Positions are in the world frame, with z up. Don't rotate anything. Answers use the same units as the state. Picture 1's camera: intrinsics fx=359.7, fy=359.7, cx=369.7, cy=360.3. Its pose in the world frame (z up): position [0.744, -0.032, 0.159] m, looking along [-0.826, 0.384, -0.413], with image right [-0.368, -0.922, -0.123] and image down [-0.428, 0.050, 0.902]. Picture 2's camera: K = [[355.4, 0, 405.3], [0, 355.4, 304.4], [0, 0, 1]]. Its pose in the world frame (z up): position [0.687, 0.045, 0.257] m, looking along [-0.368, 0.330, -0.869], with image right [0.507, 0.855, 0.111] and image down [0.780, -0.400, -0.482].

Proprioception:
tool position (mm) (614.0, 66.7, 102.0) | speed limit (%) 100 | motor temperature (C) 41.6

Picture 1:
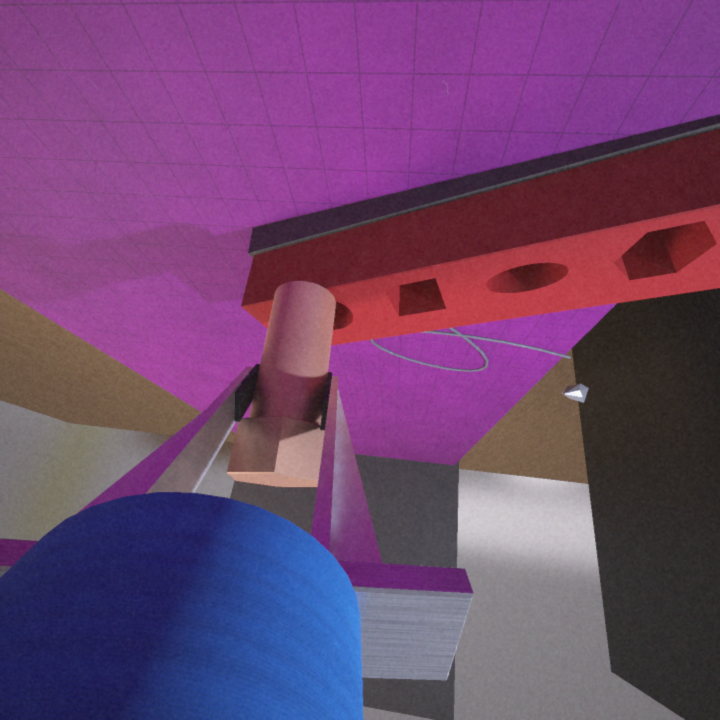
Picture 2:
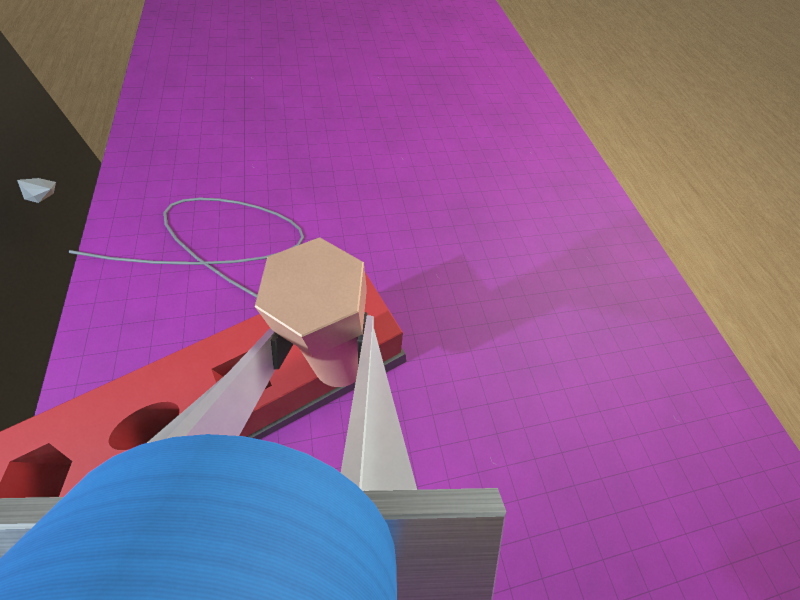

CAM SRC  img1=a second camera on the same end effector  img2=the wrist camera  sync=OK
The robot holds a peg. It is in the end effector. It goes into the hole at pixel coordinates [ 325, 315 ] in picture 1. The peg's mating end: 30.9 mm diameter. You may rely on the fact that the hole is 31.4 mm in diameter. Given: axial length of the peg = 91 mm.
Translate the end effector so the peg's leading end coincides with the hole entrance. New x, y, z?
(594.3, 66.1, 100.8)
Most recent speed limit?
100%
